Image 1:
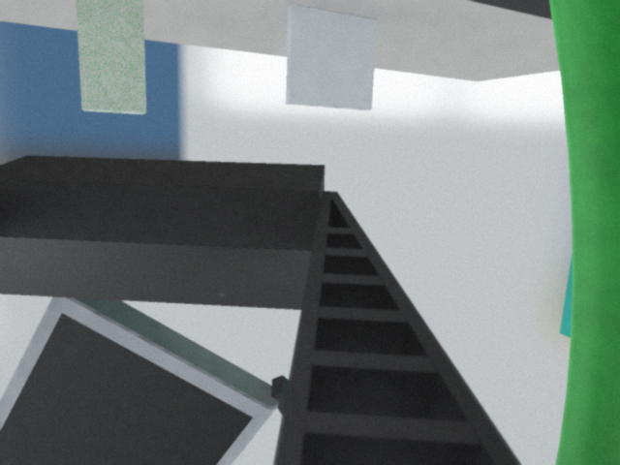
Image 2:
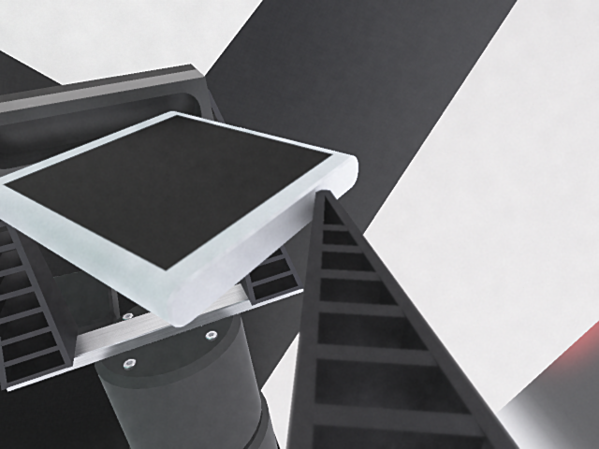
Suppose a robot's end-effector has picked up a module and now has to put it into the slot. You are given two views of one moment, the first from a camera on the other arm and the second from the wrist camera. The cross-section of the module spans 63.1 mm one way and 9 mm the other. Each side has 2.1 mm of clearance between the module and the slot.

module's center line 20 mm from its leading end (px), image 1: (142, 394)
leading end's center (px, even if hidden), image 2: (97, 155)
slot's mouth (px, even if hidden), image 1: (169, 280)
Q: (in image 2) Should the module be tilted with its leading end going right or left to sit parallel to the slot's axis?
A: right
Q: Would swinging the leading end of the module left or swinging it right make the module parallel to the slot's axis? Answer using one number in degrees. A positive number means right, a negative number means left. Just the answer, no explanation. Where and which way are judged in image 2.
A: 32
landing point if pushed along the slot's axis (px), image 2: (97, 138)
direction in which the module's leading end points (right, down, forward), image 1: [0.55, -0.78, -0.30]
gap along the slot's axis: 17 mm
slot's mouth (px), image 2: (96, 129)
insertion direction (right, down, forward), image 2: [-0.38, -0.45, 0.81]
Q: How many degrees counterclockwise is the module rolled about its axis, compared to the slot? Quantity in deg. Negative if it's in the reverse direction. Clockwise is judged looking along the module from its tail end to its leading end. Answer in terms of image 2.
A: -1
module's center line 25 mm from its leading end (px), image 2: (152, 175)
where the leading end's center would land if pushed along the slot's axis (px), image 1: (168, 285)
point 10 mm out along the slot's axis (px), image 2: (96, 138)
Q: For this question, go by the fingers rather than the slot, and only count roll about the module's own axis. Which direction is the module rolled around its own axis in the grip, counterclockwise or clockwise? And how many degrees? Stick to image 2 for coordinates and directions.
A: 6° counterclockwise
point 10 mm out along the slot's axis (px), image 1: (174, 314)
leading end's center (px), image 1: (176, 342)
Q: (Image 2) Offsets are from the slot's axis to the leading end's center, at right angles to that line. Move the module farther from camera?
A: No
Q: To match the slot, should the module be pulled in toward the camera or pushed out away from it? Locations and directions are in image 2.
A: Pulled in
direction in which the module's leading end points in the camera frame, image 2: [-0.82, -0.29, 0.50]
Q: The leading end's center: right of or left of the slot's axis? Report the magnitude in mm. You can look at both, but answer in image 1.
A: 0 mm
